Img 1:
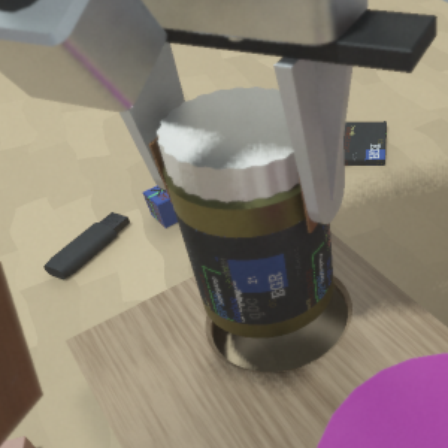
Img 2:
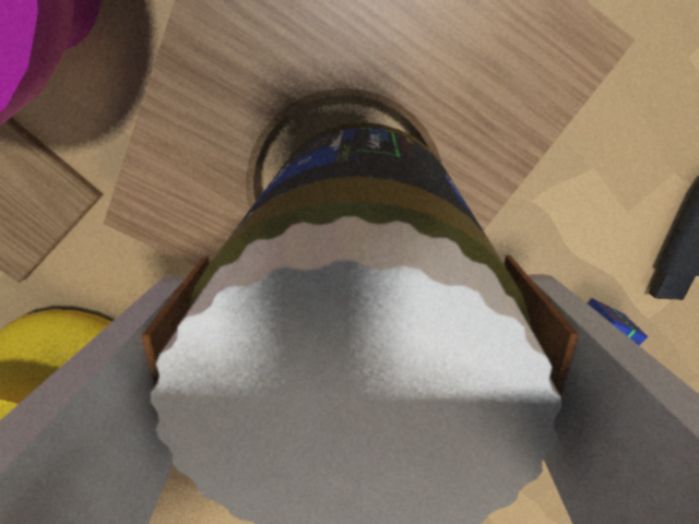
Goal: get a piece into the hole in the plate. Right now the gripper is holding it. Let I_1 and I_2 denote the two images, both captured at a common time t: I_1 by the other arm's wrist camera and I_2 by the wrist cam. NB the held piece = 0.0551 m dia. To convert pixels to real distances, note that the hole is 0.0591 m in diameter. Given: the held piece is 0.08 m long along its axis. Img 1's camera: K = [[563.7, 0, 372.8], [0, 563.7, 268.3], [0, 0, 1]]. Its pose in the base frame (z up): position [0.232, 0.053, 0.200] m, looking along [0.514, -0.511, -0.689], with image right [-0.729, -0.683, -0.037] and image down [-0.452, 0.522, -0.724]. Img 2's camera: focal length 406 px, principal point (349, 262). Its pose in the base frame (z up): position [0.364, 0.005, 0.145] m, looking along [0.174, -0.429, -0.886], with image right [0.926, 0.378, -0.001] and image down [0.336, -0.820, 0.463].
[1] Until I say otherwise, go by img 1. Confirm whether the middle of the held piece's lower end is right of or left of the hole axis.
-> left
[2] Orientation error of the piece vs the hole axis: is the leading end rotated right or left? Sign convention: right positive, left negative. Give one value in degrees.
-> -2
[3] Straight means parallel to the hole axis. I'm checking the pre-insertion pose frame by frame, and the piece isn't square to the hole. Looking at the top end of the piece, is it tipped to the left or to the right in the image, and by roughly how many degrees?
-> To the right, about 2°
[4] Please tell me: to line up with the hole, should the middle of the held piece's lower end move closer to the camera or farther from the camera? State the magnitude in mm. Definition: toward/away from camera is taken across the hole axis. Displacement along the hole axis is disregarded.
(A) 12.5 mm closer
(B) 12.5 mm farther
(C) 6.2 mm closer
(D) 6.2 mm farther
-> C
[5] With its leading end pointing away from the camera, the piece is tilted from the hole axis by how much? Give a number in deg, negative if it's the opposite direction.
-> 1
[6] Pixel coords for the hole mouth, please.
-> (279, 312)
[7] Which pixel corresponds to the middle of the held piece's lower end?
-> (269, 290)
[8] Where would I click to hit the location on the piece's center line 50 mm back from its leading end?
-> (252, 196)
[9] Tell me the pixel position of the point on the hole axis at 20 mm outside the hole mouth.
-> (271, 279)
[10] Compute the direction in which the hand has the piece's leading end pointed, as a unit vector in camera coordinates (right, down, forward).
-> [-0.01, 0.72, 0.70]
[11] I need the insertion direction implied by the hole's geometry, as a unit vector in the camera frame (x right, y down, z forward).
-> [0.04, 0.72, 0.69]
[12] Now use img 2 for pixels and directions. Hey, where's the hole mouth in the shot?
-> (345, 195)
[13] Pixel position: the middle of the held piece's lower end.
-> (362, 215)
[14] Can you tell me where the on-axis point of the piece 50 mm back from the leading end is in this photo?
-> (357, 309)
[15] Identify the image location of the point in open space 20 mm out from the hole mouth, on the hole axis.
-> (344, 218)
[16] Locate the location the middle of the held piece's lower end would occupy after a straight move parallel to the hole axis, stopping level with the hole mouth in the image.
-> (361, 206)
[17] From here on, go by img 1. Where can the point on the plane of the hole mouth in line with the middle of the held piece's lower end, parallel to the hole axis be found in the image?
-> (272, 304)
